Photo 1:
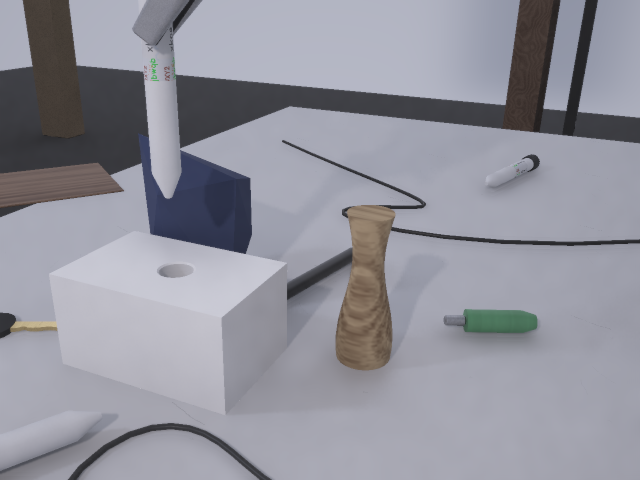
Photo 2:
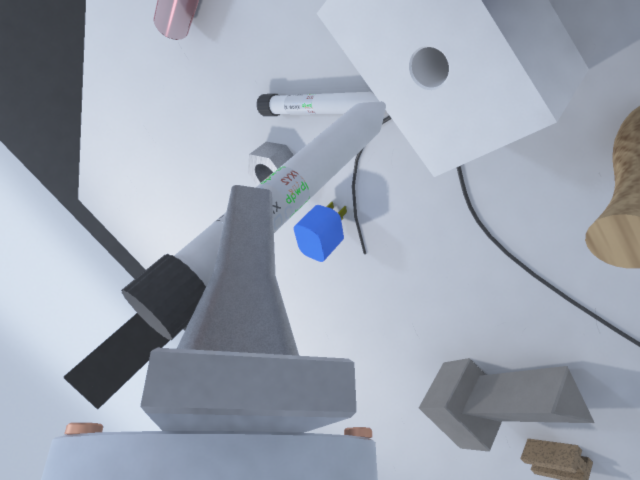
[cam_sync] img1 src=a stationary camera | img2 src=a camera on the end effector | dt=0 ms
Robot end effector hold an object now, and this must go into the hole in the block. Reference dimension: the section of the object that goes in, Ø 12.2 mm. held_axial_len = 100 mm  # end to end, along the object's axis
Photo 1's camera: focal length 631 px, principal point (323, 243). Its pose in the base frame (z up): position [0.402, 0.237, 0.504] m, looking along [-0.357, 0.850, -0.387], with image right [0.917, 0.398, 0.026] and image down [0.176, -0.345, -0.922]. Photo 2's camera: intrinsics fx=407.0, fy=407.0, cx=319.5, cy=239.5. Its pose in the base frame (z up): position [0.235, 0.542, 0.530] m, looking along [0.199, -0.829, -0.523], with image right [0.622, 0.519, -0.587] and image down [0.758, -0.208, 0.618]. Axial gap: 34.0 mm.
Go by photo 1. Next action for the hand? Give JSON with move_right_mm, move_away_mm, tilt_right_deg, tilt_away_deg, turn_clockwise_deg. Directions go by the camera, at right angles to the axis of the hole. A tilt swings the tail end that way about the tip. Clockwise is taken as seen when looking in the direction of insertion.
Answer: {"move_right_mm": 1.1, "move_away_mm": -0.6, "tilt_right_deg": 0, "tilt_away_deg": 0, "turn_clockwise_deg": 0}
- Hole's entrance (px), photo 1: (176, 269)
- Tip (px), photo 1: (168, 197)
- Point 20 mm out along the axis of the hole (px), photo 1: (173, 227)
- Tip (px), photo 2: (382, 105)
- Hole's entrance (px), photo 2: (428, 68)
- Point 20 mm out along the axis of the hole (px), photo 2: (404, 90)
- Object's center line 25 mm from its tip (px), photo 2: (341, 141)
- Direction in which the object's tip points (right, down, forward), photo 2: [0.59, -0.62, 0.52]
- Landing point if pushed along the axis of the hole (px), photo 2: (426, 66)
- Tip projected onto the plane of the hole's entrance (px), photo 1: (173, 269)

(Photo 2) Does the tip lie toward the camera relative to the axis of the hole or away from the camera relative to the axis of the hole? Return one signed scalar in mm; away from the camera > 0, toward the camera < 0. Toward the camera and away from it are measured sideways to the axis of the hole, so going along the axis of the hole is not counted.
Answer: 0.1

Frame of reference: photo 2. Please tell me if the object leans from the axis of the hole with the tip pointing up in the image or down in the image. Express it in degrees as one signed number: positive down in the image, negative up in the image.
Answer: 0
